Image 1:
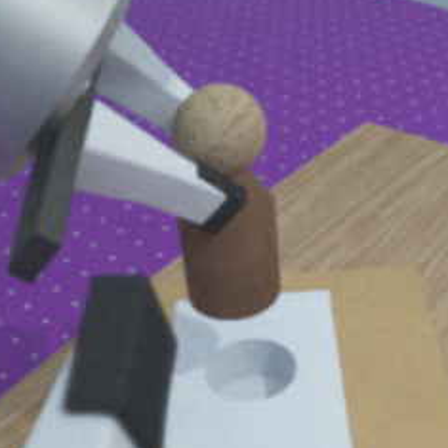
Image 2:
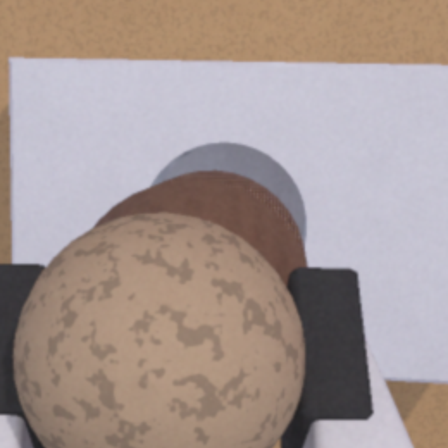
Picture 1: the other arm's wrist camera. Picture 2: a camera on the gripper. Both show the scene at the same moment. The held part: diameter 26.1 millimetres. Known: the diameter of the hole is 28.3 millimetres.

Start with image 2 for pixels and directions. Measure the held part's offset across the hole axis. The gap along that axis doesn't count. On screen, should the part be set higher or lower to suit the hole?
higher

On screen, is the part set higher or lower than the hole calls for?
lower

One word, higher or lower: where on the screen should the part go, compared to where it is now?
higher
